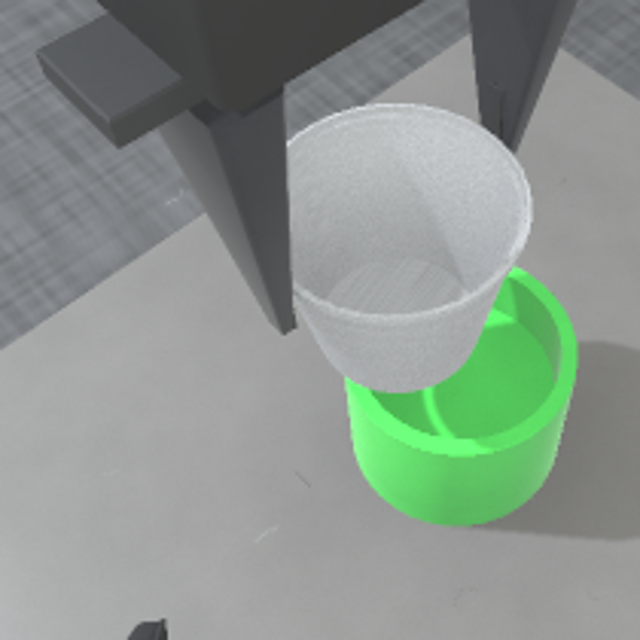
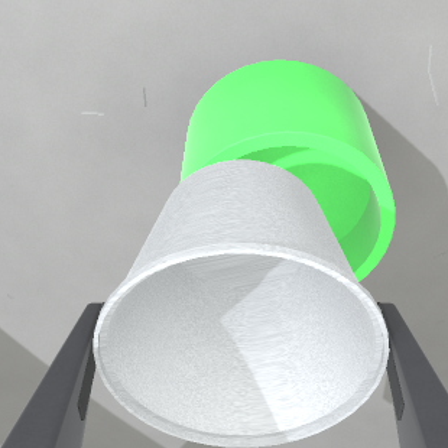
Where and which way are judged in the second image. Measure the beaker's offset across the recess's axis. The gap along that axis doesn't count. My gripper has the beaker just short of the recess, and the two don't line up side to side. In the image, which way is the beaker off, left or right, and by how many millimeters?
Left, 12.3 mm
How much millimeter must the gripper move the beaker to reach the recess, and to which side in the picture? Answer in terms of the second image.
12.3 mm to the right
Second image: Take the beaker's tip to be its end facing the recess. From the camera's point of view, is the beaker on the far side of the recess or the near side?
The near side
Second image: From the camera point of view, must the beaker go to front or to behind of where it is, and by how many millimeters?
To behind, 11.3 mm
